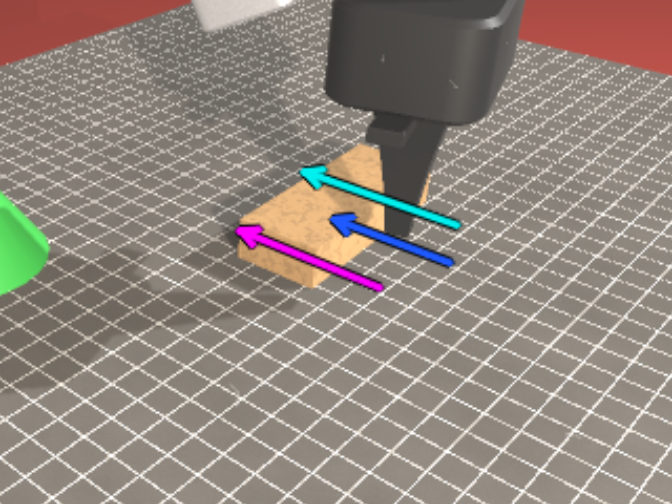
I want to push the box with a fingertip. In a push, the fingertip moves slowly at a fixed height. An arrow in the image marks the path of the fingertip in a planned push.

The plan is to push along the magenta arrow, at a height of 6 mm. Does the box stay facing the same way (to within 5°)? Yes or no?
No
